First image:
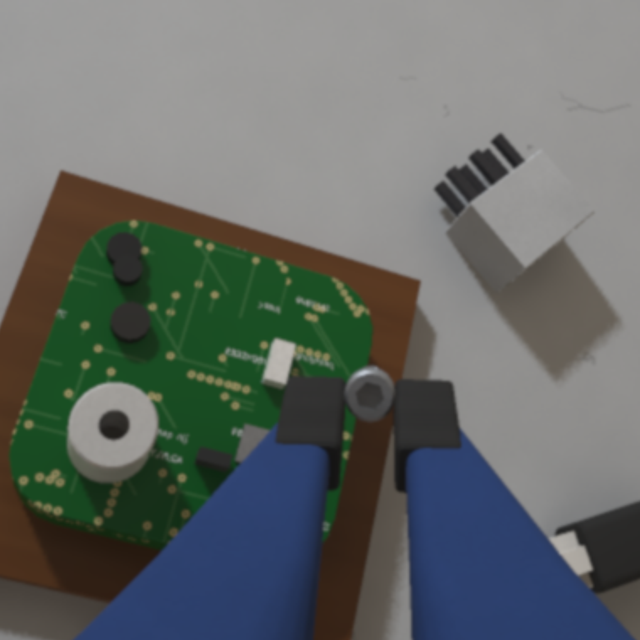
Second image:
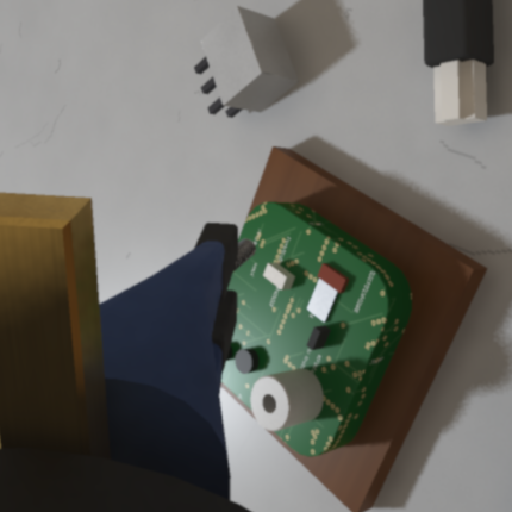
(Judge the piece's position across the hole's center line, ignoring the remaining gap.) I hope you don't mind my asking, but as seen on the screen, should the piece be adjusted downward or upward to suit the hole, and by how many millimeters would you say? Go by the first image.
Downward, 8.0 mm
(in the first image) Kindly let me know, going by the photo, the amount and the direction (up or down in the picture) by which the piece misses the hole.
Up, 8.0 mm
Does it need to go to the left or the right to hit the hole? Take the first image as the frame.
left
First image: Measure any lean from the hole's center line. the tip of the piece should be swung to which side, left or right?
left
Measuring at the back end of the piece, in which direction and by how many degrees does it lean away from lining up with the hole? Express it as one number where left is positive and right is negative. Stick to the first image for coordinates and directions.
+15°
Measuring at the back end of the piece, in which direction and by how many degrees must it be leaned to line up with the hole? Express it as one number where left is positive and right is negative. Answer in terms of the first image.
-15°
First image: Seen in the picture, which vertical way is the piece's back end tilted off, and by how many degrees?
Down, 21°
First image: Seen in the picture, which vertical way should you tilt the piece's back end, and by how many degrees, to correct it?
Up, 21°
